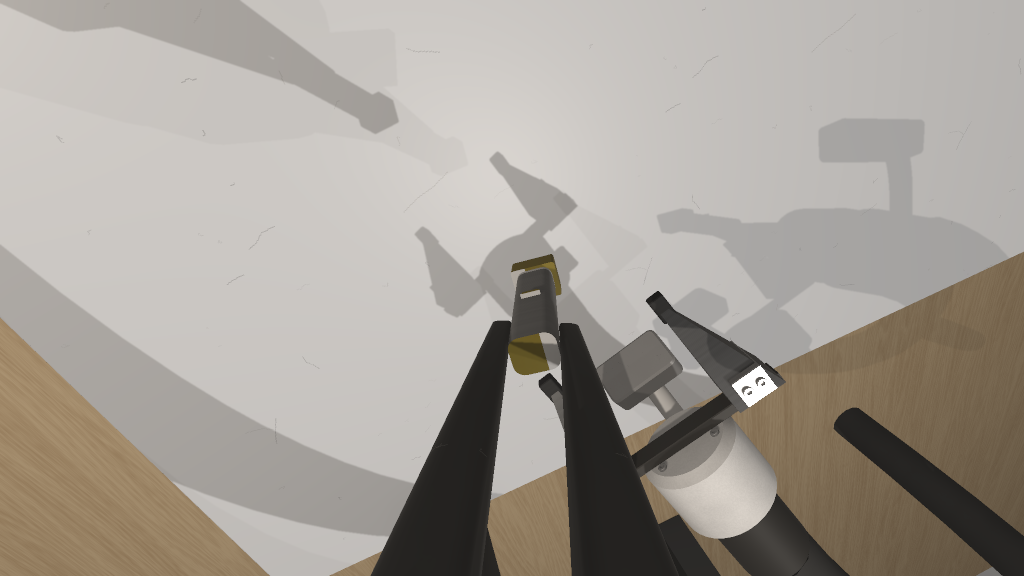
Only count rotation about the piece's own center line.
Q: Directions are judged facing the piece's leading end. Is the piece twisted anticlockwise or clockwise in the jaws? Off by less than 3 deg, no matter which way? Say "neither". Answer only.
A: Clockwise
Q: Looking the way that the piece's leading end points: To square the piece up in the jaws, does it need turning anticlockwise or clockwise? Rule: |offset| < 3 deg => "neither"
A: Clockwise
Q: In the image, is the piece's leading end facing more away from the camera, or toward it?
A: Away
